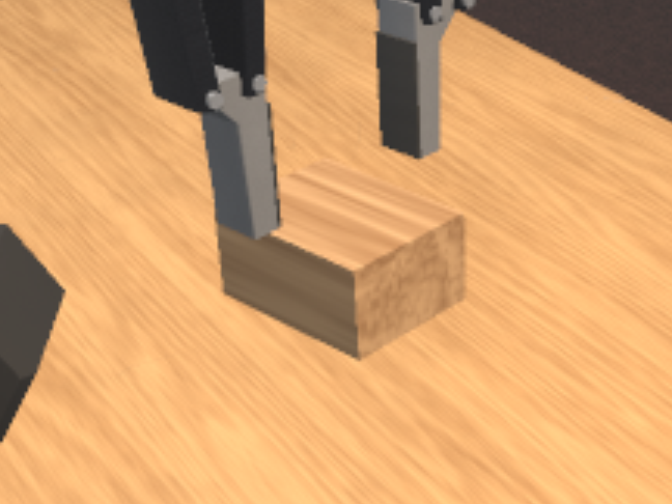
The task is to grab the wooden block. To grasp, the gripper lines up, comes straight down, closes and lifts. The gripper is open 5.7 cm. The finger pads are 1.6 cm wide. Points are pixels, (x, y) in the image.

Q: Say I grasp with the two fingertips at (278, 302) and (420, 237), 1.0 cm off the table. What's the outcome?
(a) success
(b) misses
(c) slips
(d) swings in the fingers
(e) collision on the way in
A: a
